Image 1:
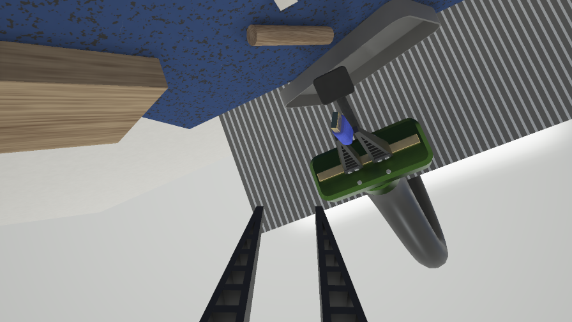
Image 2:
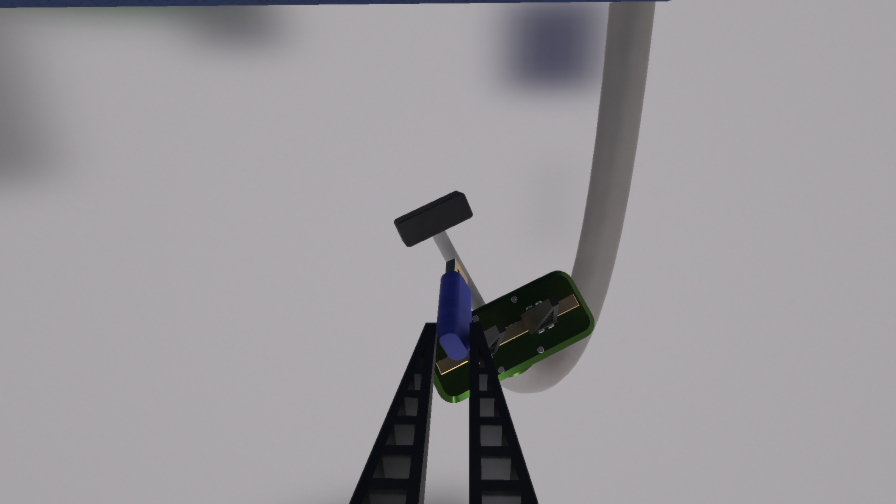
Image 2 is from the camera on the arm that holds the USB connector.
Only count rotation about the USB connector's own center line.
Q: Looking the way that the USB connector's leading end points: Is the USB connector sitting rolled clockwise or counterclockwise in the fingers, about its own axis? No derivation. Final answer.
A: Counterclockwise
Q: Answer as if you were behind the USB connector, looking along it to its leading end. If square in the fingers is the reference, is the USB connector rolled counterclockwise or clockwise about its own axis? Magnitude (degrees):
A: Counterclockwise, 26.3°
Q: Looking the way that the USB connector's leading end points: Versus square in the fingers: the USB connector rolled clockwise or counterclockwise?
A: Counterclockwise
